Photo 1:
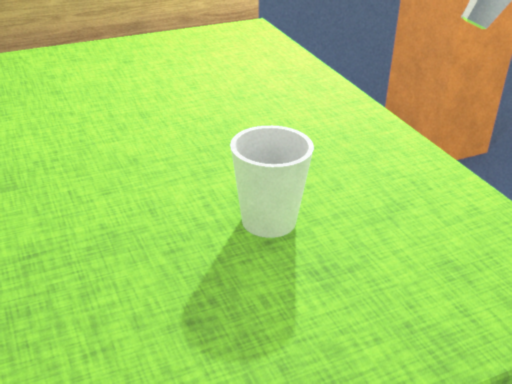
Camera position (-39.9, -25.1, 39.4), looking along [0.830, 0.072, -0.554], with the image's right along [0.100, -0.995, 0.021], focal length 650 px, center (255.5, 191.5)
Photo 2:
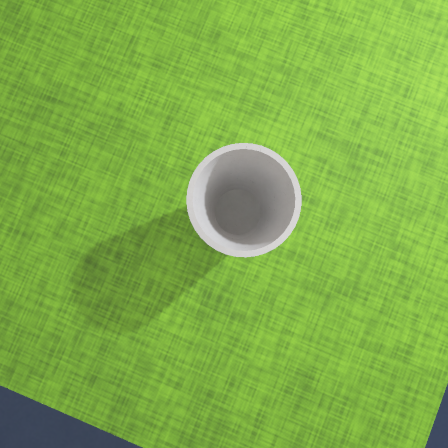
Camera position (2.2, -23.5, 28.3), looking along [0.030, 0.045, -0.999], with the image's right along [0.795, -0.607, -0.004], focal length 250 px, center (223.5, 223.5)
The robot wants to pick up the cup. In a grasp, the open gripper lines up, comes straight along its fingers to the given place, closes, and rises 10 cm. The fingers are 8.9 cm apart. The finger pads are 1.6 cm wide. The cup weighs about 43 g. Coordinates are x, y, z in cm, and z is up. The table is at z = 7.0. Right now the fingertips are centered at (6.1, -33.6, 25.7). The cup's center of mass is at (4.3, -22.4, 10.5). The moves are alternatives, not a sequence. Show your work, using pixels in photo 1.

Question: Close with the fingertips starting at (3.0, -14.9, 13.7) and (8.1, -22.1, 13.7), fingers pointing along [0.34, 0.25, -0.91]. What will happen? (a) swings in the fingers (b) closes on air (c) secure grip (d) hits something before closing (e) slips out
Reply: Open fingertips: (173, 154) and (271, 129)
Their height above the table: 6.7 cm
Way in: a finger hits the cup at (280, 128).
Answer: d

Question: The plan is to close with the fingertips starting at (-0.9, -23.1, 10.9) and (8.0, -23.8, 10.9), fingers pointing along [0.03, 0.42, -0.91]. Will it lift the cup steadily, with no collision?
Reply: Open fingertips: (274, 220) and (289, 160)
Their height above the table: 3.9 cm
Way in: clear.
The fingers overlap it by 4.0 cm from their tips.
Width at the pads: 5.5 cm
Once gripped, the pads press on it about 20° from head-on.
Weight: about 43 g
Center of mass: (270, 186)
The pads can hold that.
Answer: Yes.
